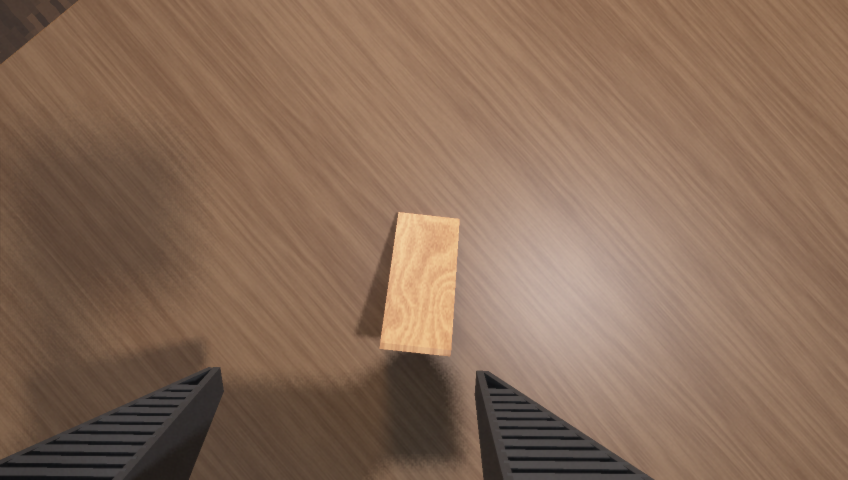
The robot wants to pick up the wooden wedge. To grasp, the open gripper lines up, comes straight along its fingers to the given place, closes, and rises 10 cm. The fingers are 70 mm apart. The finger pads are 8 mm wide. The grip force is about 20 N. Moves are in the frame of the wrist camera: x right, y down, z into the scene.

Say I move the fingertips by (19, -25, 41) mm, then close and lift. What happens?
It's held firmly, and lifts cleanly.
